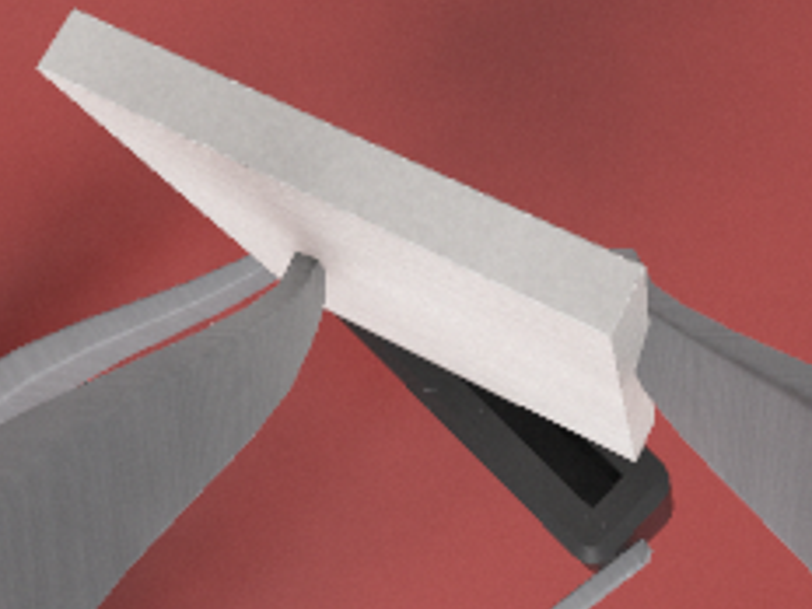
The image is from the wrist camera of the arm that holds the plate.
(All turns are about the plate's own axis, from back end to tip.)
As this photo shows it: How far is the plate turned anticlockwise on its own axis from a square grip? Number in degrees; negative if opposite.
-28
